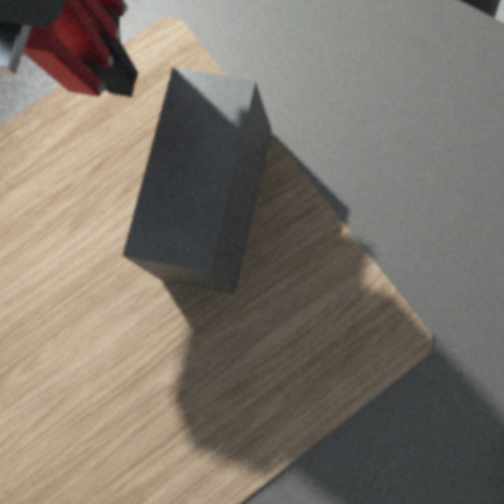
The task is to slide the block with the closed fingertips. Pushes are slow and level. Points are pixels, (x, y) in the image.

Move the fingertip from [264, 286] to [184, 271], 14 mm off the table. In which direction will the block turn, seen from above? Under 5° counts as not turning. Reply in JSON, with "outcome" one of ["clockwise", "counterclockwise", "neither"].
{"outcome": "clockwise"}
